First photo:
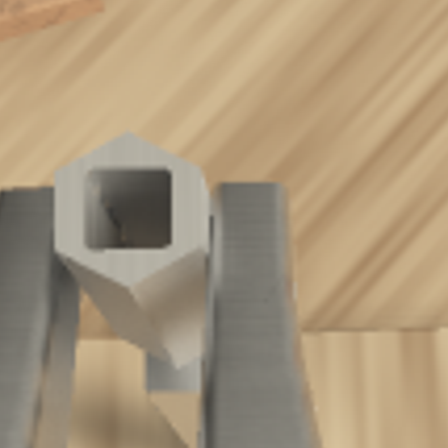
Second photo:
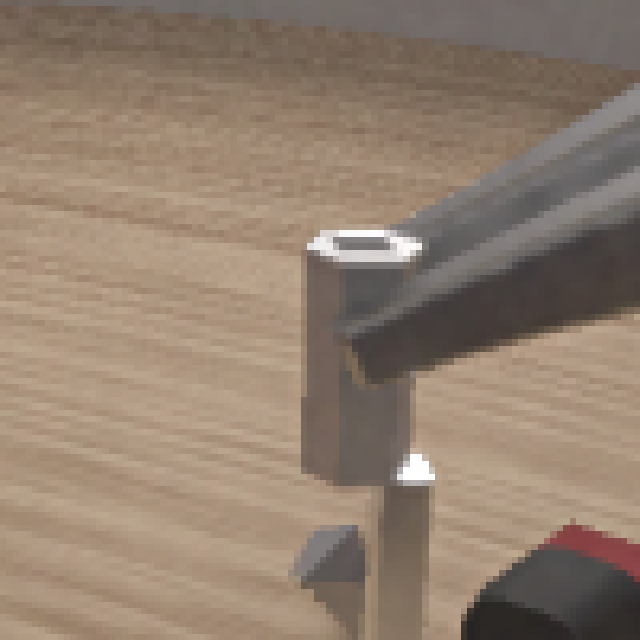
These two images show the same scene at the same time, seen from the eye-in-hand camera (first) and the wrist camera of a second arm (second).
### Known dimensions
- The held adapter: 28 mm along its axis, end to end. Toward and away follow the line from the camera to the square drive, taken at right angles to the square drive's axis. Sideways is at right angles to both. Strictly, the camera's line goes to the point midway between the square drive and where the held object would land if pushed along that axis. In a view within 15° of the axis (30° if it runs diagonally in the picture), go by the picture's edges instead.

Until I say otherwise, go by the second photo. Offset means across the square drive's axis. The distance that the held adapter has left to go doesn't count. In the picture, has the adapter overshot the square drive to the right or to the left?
It has overshot to the left.
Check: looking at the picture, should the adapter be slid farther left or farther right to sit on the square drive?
Farther right
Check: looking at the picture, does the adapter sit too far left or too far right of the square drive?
Too far left
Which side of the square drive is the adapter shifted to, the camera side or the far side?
The camera side, 1 mm.
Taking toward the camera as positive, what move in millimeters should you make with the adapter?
-1 mm
